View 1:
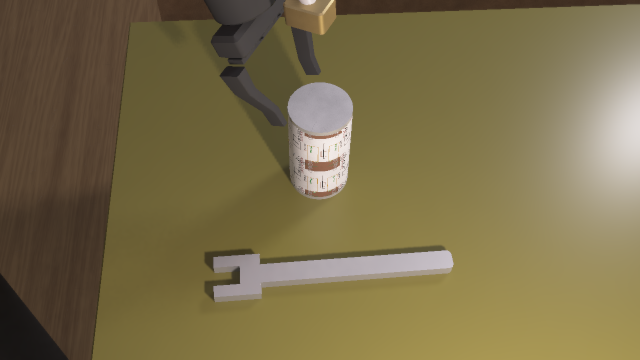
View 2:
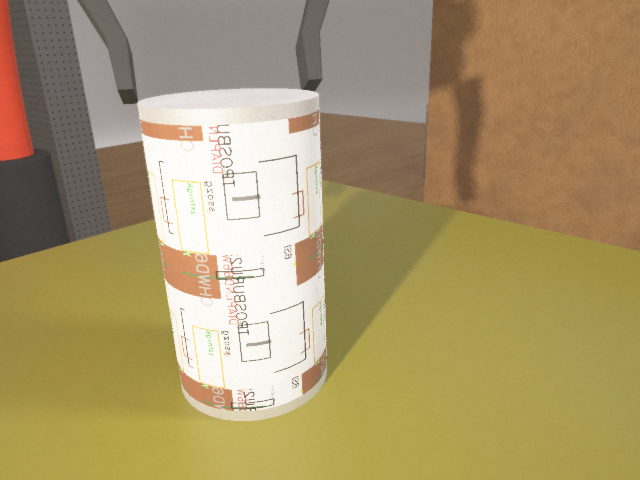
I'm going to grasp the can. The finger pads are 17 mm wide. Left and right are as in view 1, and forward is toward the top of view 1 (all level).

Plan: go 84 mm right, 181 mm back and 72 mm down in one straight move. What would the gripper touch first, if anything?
The can
